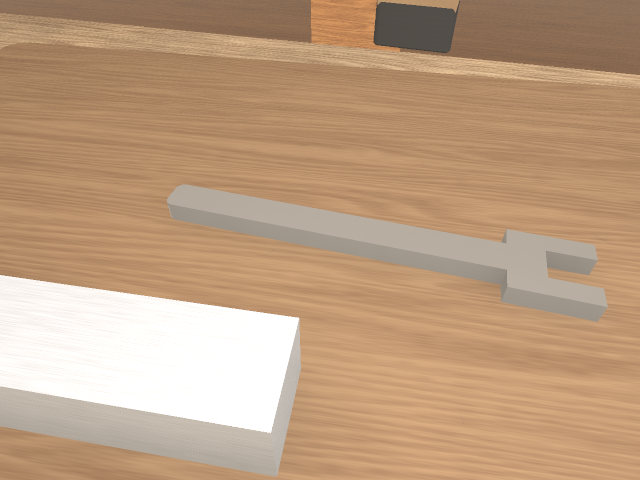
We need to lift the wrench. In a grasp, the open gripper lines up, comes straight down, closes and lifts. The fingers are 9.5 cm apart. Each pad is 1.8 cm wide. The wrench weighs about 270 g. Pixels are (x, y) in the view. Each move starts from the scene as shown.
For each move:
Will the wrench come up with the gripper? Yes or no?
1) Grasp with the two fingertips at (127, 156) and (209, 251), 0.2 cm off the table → No
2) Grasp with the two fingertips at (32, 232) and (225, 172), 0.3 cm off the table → No
